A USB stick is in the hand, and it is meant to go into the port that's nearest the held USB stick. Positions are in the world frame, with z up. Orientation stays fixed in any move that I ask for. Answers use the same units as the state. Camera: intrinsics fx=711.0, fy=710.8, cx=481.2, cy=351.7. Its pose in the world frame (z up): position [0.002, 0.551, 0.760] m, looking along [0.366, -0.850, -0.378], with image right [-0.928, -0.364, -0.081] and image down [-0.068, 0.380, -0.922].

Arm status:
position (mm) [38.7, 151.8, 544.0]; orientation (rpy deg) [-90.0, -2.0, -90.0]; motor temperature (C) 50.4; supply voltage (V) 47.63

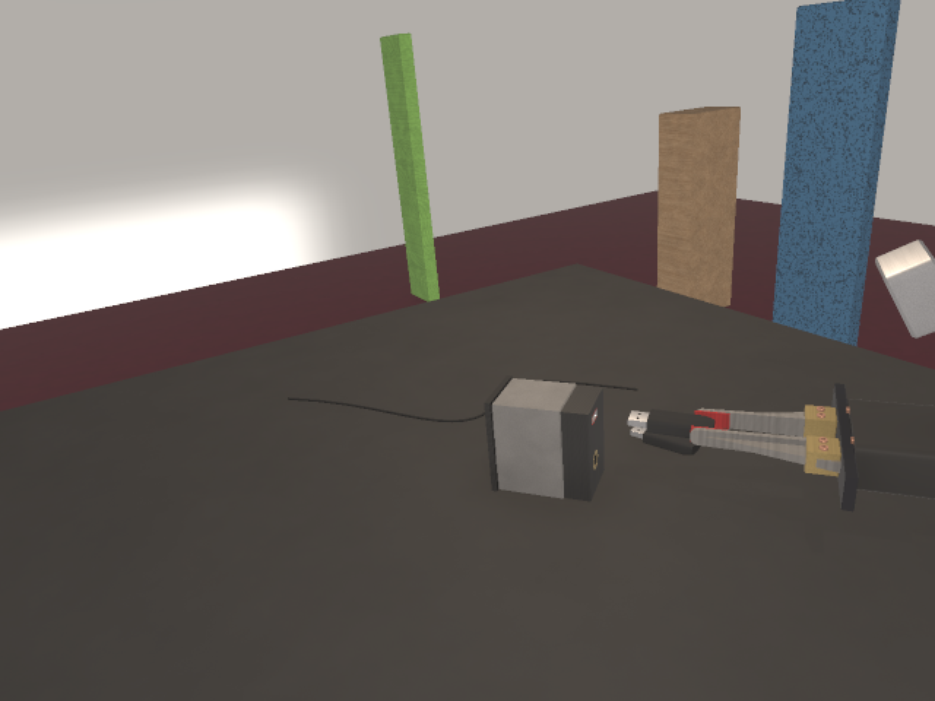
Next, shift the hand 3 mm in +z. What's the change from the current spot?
[0.0, 0.0, 3.0]
